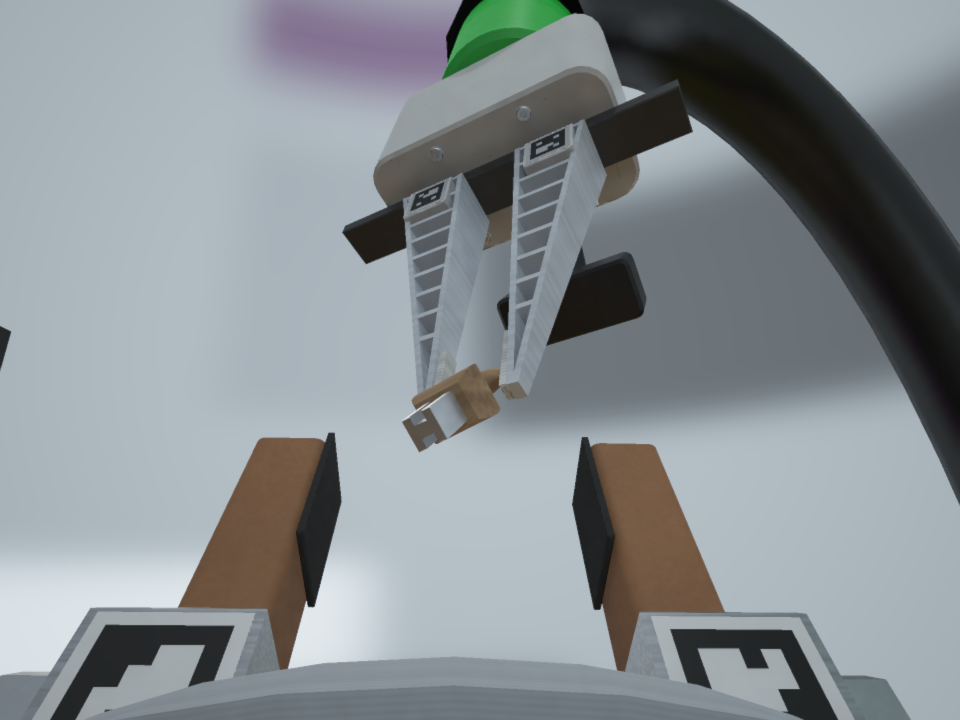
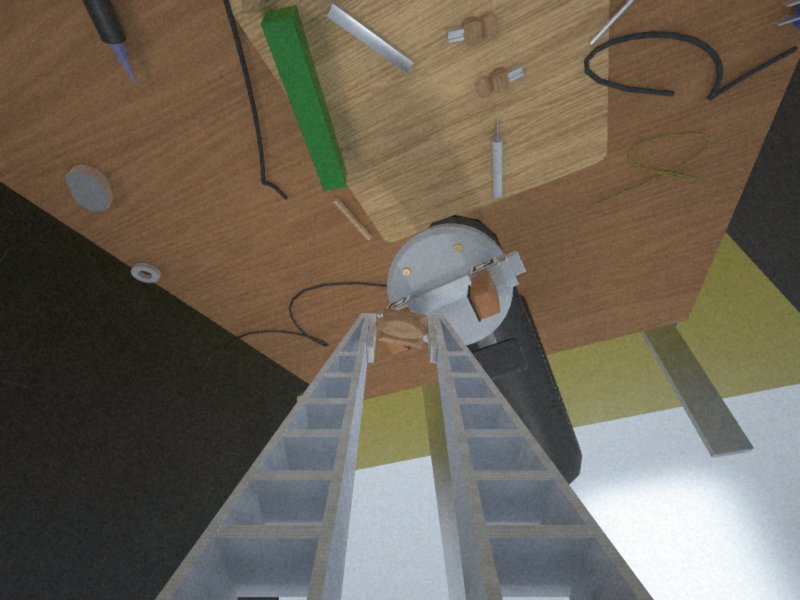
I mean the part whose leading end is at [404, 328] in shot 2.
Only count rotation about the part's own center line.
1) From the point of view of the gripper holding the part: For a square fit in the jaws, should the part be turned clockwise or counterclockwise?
counterclockwise

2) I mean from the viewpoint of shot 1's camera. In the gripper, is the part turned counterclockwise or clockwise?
counterclockwise

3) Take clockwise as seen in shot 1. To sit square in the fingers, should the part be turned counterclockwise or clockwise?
clockwise

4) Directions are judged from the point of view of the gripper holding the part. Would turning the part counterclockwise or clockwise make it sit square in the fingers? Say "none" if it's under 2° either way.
counterclockwise
